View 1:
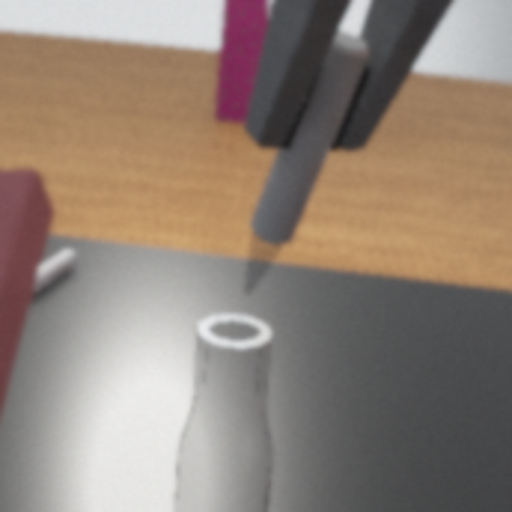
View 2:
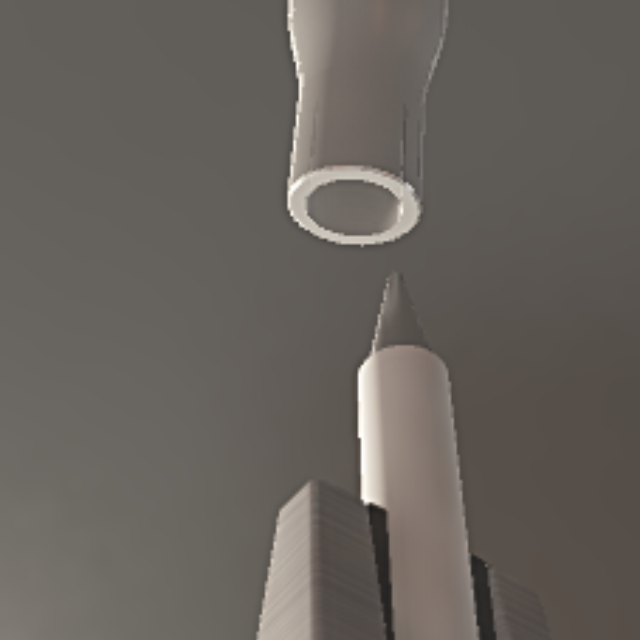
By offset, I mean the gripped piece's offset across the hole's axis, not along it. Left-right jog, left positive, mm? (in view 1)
2 mm
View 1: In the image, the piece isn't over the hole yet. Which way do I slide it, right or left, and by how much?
Left, 2 mm
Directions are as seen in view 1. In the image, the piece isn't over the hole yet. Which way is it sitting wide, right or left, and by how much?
Right, 2 mm
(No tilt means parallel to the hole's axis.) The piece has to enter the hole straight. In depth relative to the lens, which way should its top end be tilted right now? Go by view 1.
Away from the lens
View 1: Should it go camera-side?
No.
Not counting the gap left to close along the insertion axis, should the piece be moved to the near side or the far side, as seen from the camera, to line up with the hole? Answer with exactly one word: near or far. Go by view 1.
far
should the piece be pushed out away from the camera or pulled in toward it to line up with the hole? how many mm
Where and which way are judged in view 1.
pushed out away from the camera, 7 mm
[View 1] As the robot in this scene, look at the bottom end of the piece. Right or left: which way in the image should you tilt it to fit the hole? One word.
right
